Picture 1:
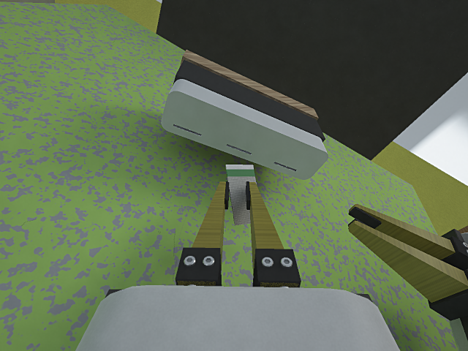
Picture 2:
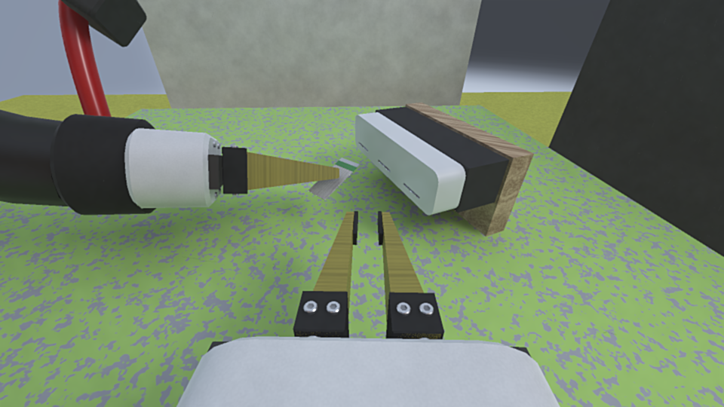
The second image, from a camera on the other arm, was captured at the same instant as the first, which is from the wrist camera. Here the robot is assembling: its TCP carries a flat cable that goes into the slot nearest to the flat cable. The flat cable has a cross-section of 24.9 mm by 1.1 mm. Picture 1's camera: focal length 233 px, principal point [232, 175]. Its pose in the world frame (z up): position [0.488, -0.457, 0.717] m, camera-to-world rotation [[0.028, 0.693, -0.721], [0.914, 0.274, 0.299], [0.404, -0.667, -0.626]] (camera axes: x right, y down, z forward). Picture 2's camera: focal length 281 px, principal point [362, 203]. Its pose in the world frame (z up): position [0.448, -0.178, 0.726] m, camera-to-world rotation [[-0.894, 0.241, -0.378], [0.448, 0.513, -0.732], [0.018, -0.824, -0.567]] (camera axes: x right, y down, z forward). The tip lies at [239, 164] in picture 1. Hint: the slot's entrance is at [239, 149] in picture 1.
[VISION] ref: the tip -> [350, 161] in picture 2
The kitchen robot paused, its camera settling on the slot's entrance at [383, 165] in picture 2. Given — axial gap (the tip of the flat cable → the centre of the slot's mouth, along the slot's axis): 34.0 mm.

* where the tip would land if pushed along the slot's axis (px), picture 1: [239, 140]
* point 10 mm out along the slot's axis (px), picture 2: [374, 167]
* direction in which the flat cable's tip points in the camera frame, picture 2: [0.64, -0.70, 0.33]
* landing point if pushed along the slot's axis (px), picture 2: [382, 155]
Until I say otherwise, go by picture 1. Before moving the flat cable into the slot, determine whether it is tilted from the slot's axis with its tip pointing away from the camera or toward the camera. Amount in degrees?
toward, 31°
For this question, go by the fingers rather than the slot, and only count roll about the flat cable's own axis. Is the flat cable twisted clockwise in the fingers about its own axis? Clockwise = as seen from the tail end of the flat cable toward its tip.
yes
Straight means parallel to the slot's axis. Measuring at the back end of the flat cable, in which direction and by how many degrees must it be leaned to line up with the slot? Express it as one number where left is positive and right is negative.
+9°
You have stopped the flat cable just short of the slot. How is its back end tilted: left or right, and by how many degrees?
Right, 9°
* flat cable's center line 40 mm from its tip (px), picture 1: [247, 214]
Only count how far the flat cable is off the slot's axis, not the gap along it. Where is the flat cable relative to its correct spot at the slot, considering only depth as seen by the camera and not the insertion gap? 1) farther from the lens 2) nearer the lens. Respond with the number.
2
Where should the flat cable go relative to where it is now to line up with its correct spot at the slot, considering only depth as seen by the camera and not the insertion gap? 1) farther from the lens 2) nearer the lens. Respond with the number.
1
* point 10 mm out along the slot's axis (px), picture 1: [239, 156]
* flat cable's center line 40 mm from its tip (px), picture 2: [321, 190]
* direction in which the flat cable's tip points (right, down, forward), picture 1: [-0.15, -0.95, 0.28]
